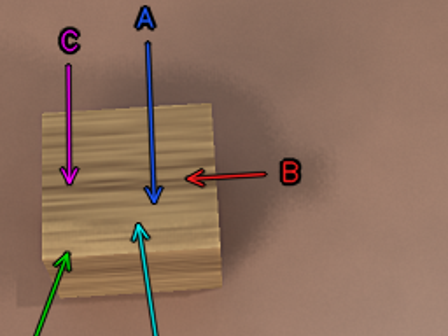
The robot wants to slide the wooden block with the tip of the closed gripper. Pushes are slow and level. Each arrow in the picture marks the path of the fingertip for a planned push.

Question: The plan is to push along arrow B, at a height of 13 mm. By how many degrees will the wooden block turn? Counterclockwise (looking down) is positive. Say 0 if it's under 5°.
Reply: 10
